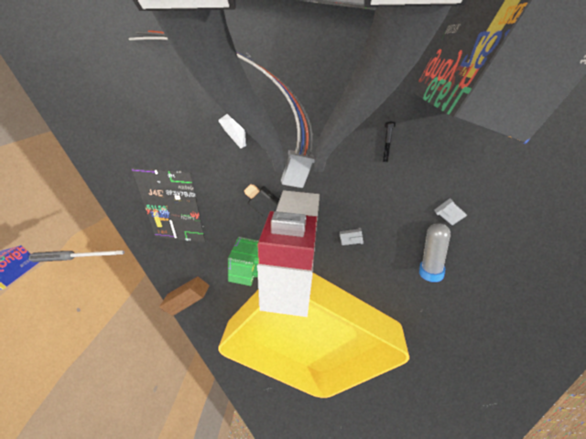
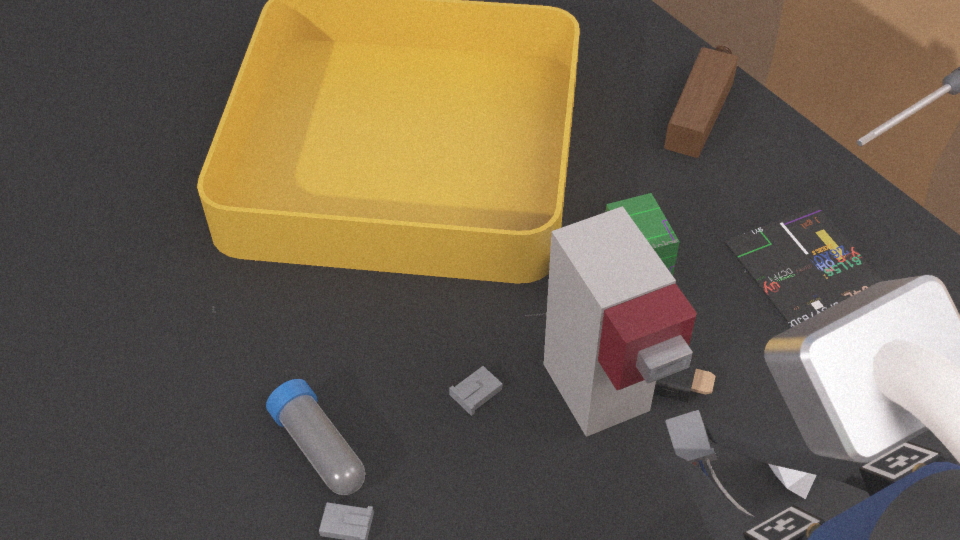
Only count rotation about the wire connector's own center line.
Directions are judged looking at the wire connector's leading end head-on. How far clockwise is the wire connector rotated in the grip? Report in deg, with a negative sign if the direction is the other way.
12
